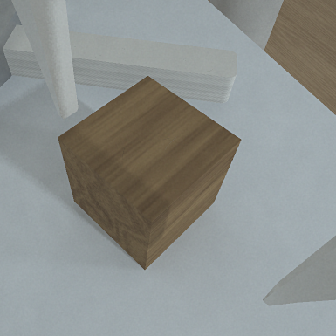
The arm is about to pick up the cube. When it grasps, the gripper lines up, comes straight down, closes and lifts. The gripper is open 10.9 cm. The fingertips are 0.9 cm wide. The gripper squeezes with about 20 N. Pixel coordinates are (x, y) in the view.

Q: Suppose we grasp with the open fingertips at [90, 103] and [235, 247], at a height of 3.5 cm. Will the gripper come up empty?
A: No.
